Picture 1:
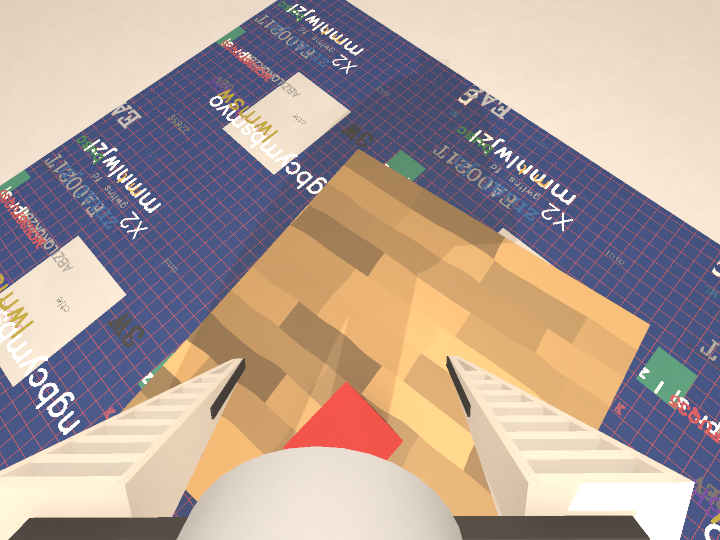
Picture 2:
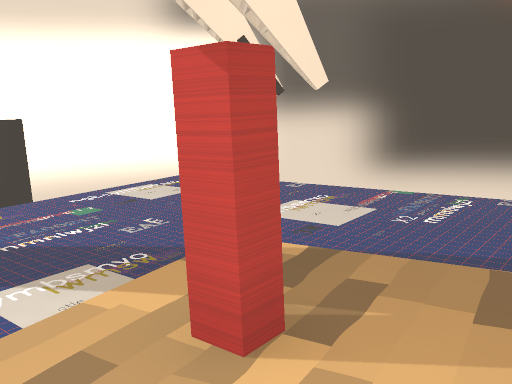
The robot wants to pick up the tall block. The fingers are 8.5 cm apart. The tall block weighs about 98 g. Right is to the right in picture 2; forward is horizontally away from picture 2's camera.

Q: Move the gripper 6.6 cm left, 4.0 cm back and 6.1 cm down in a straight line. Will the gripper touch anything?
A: No
